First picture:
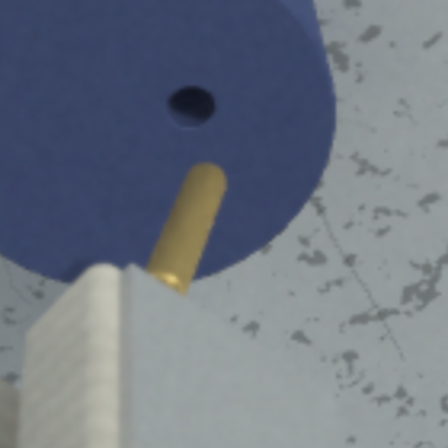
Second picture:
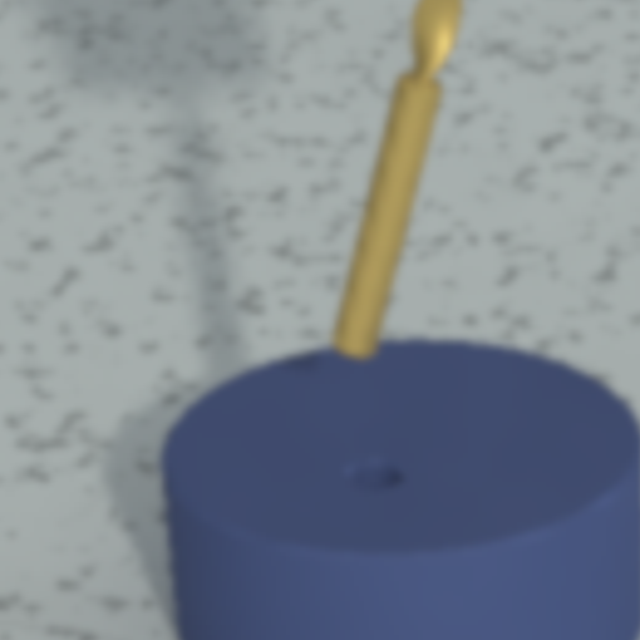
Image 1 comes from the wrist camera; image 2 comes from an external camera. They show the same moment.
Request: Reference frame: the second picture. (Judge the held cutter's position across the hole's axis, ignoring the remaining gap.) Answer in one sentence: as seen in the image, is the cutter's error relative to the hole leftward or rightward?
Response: Its error is leftward.
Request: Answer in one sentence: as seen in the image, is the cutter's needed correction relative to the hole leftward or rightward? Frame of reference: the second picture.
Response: Its needed correction is rightward.
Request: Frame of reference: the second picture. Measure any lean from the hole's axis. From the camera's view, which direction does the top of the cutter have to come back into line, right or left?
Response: Left
